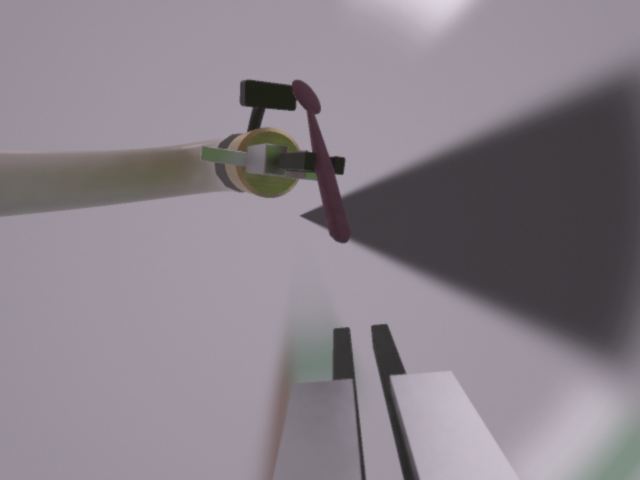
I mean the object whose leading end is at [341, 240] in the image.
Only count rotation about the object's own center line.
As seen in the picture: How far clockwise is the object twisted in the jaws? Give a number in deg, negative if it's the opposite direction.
16.0
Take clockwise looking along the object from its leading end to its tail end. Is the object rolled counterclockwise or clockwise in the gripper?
clockwise
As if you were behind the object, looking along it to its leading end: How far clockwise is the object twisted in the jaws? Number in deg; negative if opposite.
-16.0
